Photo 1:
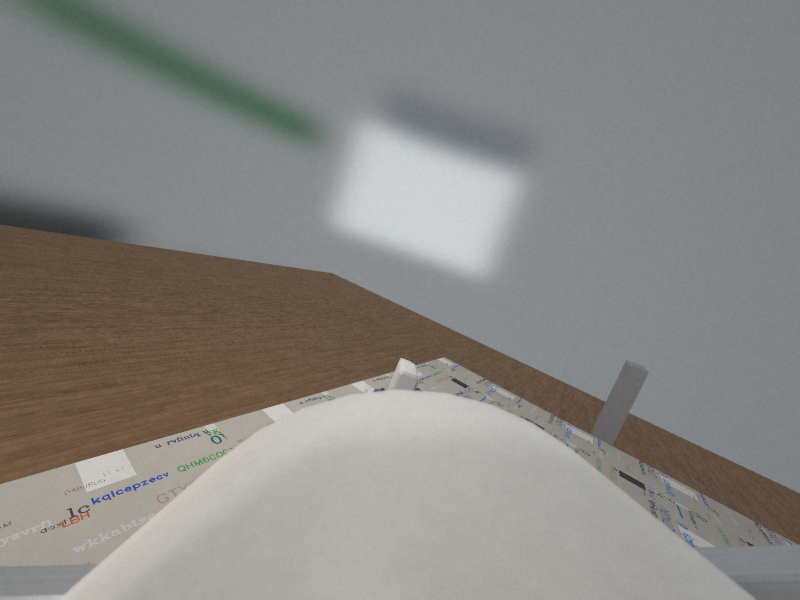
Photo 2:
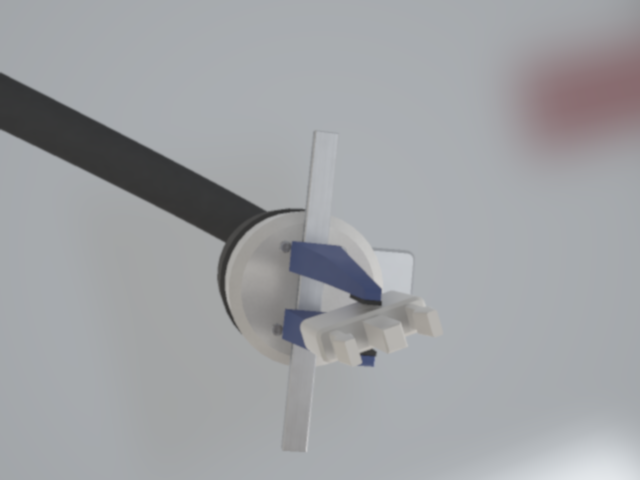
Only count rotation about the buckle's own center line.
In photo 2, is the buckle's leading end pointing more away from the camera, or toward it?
toward
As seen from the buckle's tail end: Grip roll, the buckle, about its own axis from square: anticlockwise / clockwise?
clockwise
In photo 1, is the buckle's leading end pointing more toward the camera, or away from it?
away
